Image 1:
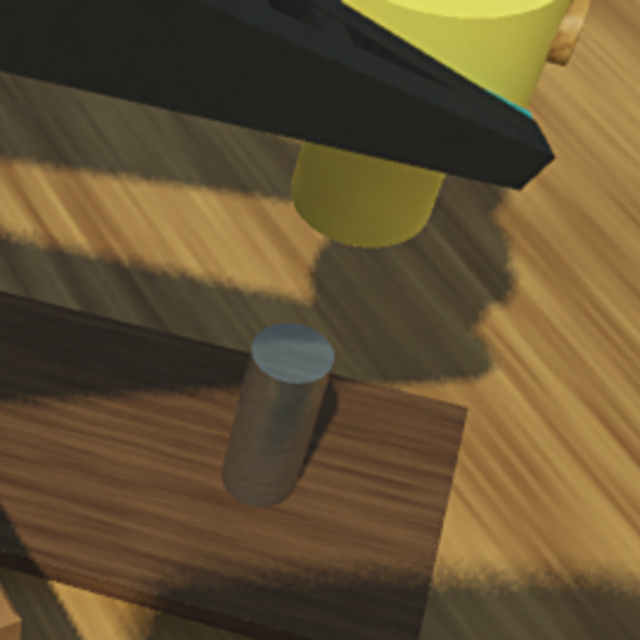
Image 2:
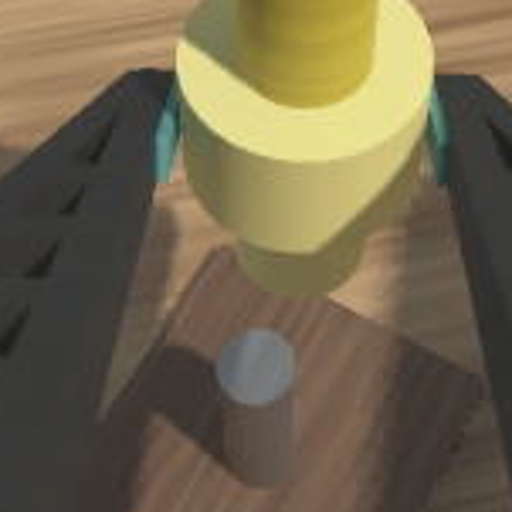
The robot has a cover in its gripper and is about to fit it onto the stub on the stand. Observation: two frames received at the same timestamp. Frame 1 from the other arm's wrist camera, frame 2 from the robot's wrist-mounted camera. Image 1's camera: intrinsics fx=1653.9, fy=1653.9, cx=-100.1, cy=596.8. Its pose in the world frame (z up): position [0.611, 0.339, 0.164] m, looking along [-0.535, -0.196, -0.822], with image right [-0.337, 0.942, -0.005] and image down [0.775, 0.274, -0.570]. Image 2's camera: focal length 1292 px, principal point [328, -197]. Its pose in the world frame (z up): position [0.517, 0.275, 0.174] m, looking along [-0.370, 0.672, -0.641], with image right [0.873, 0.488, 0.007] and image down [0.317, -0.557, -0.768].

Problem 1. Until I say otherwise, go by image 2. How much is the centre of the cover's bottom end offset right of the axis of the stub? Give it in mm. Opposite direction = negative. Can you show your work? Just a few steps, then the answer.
Leading end at [299, 240], stub at [255, 365]
Gap along the axis ≈ 27.4 mm
Pushed straight on, it lands at [301, 368]
Its miss has a component of 45.3 px right
Scale that way ≈ 8.5 px/mm
Offset = 45.3 / 8.5 = 5.3 mm
Final answer: 5.3

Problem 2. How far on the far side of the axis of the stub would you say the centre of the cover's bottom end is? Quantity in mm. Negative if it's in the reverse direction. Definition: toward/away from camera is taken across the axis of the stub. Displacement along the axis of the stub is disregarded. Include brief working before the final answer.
Image 2: leading end at [299, 240], stub at [255, 365]
Image 1: leading end at [359, 200], stub at [292, 352]
Let g be the gap along the axis, d the offset away from image 2's camera, and s the offset to the right in image 2
s ≈ 5.3 mm
In image 2 it looks 11.6 mm out along the axis: 0.45 g + 0.89 d - 0.03 s = 11.6
In image 1 it looks 15.8 mm out along the axis: 0.7 g + 0.38 d - 0.6 s = 15.8
Solving: g = 27.5 mm, d = -0.7 mm
Final answer: -0.7

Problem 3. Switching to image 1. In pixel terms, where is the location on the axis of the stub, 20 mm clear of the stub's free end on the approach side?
[329, 219]

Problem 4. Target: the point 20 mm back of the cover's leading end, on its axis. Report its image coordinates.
[414, 28]

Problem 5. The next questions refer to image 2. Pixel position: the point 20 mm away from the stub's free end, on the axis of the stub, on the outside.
[250, 275]

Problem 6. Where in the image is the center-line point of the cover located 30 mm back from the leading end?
[305, 51]

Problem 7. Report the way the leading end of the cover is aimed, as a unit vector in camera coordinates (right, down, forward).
[-0.03, 0.78, 0.63]

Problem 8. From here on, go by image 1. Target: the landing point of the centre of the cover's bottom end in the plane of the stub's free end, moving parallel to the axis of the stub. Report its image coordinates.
[304, 388]

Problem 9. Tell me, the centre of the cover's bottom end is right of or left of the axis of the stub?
Right

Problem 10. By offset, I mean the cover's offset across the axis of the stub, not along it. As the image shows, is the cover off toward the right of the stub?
Yes
